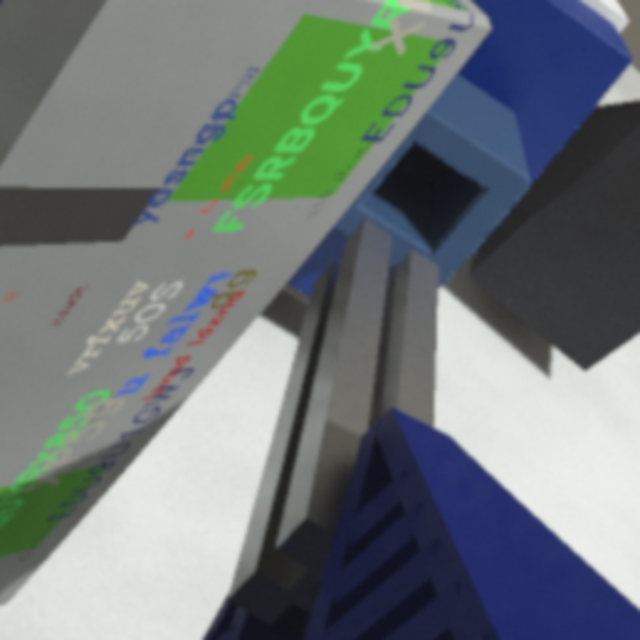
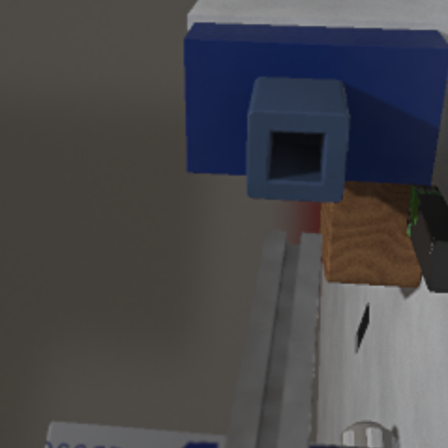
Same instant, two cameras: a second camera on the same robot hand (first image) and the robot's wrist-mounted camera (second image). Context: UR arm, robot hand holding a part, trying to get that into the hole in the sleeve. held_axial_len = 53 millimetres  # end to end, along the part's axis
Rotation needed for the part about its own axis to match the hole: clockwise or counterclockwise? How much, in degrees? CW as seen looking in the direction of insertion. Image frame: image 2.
1° clockwise
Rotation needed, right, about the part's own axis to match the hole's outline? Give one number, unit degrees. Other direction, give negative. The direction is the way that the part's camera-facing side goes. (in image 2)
1
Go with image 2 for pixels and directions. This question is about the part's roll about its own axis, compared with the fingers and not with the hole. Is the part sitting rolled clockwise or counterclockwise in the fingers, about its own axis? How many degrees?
1° counterclockwise
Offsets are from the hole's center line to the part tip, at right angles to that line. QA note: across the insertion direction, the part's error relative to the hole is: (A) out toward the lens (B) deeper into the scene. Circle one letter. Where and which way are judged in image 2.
B
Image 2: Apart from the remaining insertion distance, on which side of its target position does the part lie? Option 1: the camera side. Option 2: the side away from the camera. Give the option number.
2
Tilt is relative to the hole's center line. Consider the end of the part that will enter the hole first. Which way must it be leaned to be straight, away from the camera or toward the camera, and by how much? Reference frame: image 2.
Away from the camera, 5°
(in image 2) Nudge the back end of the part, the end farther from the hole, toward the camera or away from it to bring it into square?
Toward the camera
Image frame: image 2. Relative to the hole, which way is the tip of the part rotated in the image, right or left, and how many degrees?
Right, 4 degrees
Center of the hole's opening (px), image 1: (422, 198)
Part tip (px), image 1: (376, 275)
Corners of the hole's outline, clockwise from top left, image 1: (413, 143), (483, 189), (431, 251), (361, 207)
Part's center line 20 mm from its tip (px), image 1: (362, 363)
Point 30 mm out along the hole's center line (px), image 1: (426, 322)
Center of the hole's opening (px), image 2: (296, 158)
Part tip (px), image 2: (293, 253)
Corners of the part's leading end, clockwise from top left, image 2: (266, 229), (322, 234), (320, 277), (266, 272)
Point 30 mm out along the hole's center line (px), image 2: (294, 233)
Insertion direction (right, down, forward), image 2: [0.09, -0.41, 0.91]
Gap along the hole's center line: 26.2 mm
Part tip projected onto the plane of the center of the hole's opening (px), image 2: (295, 186)
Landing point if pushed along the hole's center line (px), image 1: (380, 172)
